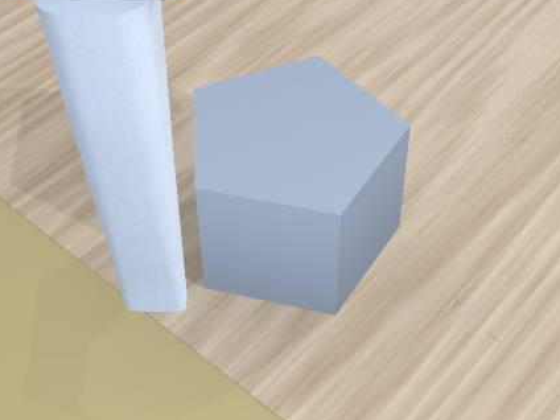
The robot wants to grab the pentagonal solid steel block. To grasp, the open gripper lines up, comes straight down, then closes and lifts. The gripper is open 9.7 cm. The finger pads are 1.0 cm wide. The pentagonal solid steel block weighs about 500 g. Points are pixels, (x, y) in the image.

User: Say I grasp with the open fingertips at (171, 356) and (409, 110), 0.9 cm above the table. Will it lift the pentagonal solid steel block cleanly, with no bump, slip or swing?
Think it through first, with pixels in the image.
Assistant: Way in: clear.
The fingers overlap it by 2.7 cm from their tips.
Width at the pads: 4.5 cm
Once gripped, the pads press on it about 20° from head-on.
Weight: about 500 g
Center of mass: (291, 183), 0.5 cm horizontally from the middle of where it's gripped
The pads can hold that.
Answer: Yes.
